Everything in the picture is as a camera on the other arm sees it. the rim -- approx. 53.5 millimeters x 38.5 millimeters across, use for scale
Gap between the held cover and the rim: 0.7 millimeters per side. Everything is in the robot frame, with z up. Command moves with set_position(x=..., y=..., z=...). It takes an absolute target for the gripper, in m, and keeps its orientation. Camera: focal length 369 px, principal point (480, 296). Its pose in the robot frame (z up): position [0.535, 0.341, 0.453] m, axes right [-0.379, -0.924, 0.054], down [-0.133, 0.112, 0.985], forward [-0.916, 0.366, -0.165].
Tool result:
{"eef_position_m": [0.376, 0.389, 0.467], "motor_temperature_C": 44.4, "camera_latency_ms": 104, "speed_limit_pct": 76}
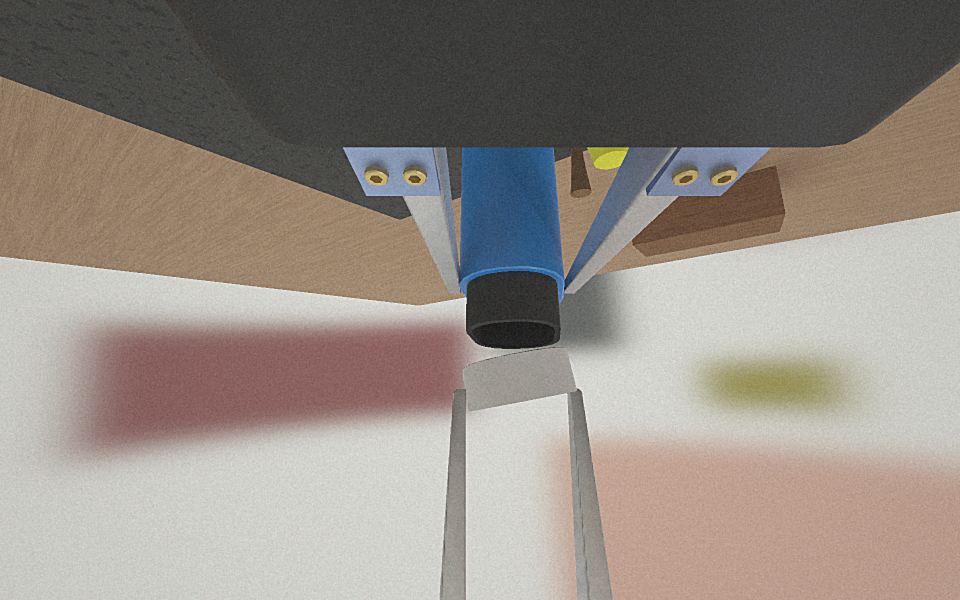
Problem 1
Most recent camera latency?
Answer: 104 ms
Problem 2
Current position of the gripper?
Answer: [0.376, 0.389, 0.467]
